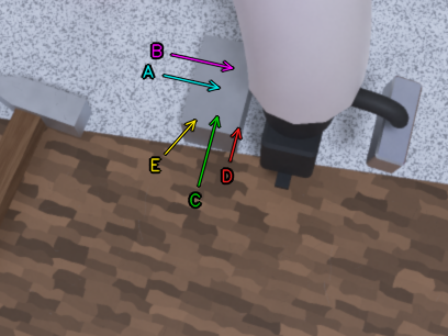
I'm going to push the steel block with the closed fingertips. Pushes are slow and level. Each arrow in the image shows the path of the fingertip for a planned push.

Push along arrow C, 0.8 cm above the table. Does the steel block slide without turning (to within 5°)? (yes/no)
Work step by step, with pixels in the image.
The push goes from [198, 185] to [217, 117].
In the image, it goes mostly up.
The center of mass is at [221, 94]. Projected to the push's height, it's at [221, 101].
The push's line passes through the center of mass.
Pushing up, through the center of mass, slides it with almost no turn.
Answer: yes
